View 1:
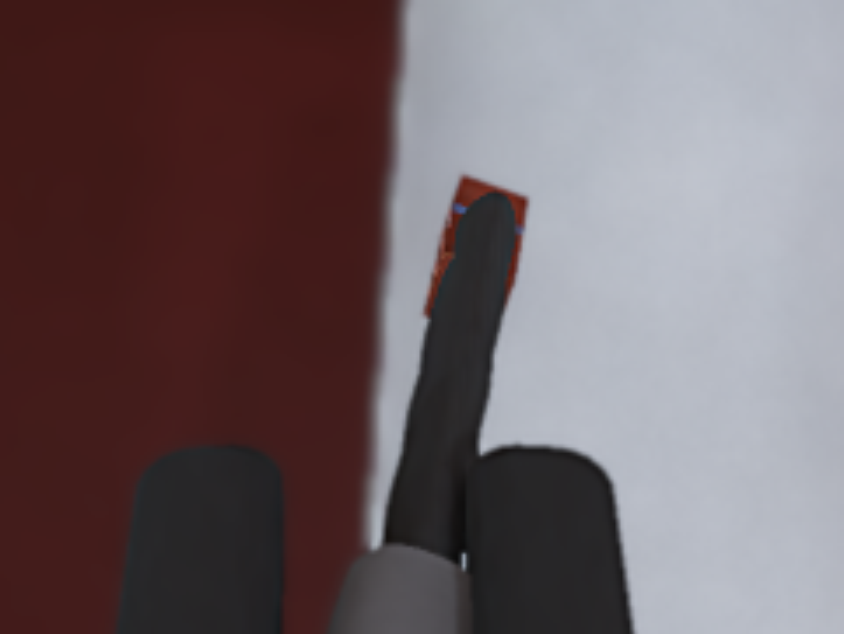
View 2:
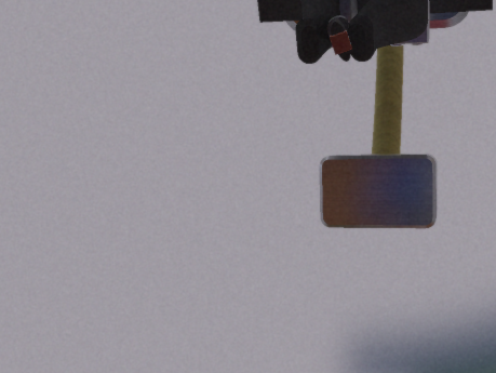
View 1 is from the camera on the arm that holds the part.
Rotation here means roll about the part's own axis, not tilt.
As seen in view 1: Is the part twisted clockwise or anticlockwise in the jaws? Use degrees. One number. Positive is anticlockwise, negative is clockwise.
-16
